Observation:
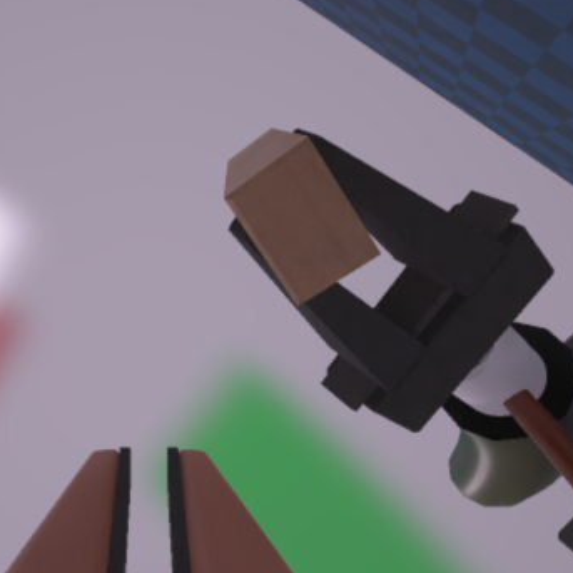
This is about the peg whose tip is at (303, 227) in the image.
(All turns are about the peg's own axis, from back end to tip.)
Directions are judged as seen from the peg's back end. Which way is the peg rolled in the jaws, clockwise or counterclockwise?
counterclockwise
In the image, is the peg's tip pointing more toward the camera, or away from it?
toward
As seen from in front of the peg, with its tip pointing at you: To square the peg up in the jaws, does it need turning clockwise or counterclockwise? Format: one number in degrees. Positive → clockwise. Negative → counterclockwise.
-20
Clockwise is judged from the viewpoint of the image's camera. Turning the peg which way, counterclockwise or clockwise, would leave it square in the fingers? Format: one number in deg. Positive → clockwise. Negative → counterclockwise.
-20
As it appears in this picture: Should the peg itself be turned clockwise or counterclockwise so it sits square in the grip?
counterclockwise
